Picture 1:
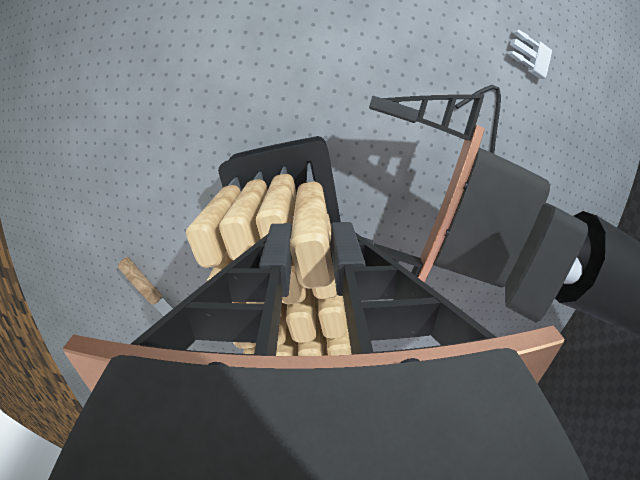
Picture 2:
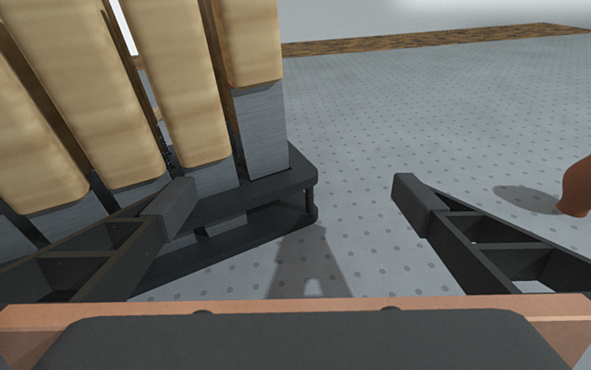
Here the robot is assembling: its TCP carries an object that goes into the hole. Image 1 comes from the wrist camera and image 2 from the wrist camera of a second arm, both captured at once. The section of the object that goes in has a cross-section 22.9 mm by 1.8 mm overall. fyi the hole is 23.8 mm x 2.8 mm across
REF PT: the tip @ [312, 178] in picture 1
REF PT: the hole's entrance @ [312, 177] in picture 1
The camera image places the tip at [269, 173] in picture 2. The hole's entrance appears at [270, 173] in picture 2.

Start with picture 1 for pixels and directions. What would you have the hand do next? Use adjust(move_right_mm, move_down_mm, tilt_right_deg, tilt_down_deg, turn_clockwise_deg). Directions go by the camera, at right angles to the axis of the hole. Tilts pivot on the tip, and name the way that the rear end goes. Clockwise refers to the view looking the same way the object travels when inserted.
adjust(0.0, -0.1, 0, 0, 0)

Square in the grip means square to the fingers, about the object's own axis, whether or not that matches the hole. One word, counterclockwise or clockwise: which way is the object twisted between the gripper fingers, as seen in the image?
counterclockwise

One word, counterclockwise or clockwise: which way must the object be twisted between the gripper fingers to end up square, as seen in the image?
clockwise
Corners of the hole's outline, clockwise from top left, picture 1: [306, 161], [310, 161], [317, 193], [313, 194]
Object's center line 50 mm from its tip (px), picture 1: [312, 202]
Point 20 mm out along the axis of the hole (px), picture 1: [312, 186]
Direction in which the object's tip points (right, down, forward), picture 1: [0.00, -0.44, 0.90]
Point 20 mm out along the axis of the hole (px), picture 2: [265, 140]
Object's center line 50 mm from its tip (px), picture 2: [255, 76]
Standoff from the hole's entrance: 0 mm
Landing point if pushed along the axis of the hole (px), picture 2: [270, 173]
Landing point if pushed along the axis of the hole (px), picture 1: [312, 178]

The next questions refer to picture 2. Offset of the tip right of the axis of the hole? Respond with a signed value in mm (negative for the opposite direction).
0
